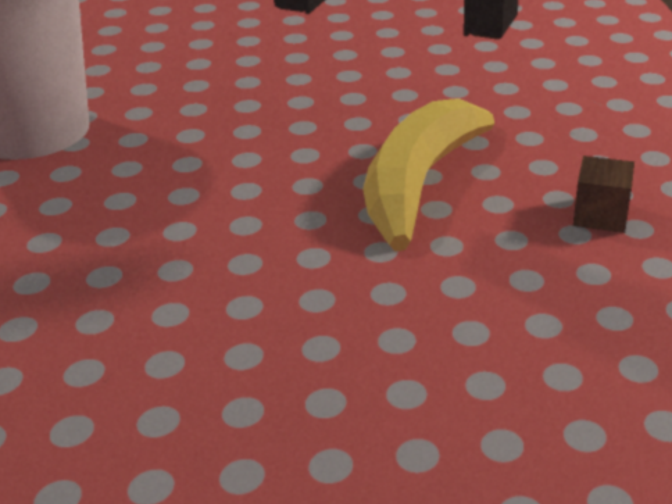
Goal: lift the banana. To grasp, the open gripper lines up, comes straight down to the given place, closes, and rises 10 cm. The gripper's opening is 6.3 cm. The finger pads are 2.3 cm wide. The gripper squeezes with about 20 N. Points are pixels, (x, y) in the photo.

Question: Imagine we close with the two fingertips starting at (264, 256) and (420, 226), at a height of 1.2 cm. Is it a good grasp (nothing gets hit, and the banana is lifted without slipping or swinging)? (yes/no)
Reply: no
